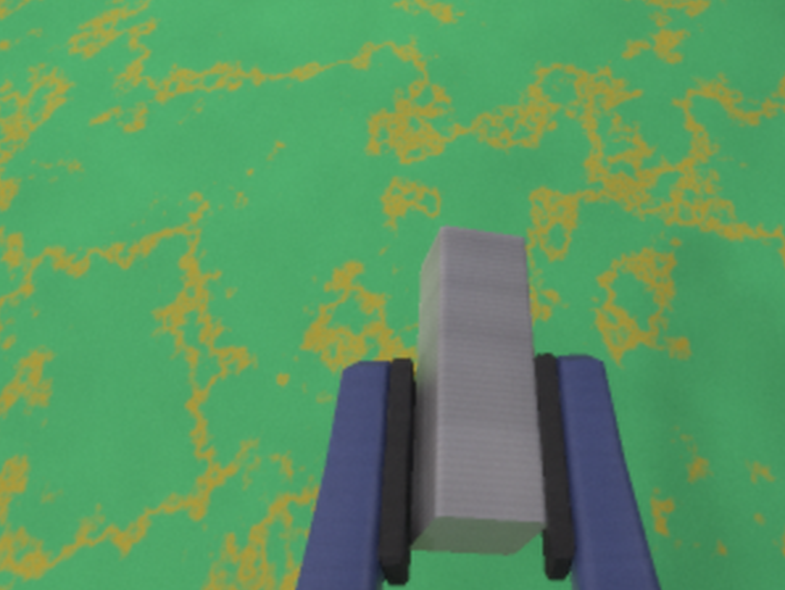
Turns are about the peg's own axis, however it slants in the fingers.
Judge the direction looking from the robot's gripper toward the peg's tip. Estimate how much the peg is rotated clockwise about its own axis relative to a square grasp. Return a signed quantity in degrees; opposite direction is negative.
+17

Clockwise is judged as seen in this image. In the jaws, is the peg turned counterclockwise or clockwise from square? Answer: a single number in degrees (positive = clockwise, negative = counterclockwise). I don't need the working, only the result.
+17

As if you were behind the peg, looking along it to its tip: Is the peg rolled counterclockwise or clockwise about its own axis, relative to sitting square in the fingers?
Clockwise

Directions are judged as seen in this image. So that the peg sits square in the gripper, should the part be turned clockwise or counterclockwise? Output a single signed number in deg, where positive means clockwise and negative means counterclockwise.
-17
